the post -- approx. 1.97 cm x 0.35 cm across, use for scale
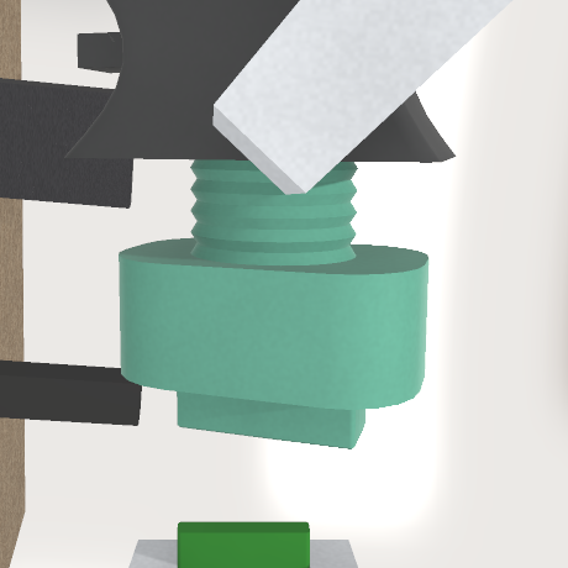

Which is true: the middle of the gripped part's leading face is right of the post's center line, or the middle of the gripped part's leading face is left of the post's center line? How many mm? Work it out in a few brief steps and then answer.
Leading end at (271, 426), post at (243, 527)
Gap along the axis ≈ 16.5 mm
Pushed straight on, it lands at (270, 536)
Its miss has a component of 27.2 px right
Scale that way ≈ 6.77 px/mm
Offset = 27.2 / 6.77 = 4.0 mm
Answer: 4.0 mm right

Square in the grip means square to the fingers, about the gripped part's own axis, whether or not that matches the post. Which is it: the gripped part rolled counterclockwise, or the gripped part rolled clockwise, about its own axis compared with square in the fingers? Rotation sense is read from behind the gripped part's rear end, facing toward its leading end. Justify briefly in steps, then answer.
Across its leading end, its midline runs from (188, 416) to (360, 437)
Square in the fingers, that would run from (181, 426) to (360, 426)
So it's rolled about 18° clockwise
Answer: clockwise

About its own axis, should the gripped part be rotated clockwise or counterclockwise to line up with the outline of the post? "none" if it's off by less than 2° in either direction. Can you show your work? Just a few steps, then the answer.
Across its leading end, its midline runs from (188, 416) to (360, 437)
Matched to the post, that would run from (181, 426) to (360, 426)
So it's rolled about 18° clockwise
Answer: counterclockwise

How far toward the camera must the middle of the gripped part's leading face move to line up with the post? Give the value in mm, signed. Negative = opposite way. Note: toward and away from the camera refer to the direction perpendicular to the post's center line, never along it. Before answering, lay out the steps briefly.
Leading end at (271, 426), post at (243, 527)
Gap along the axis ≈ 16.5 mm
Pushed straight on, it lands at (270, 536)
Its miss has a component of 8.7 px toward the camera
Scale that way ≈ 3.32 px/mm
Offset = 8.7 / 3.32 = 2.6 mm
Answer: -2.6

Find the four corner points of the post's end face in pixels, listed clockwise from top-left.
(178, 521), (308, 521), (310, 532), (176, 532)

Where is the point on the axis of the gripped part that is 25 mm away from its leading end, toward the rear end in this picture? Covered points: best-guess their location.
(272, 254)

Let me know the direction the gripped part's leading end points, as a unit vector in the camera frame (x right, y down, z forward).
[0.00, 0.99, 0.13]

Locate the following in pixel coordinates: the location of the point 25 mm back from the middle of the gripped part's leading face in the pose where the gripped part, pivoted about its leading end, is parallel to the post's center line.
(271, 253)
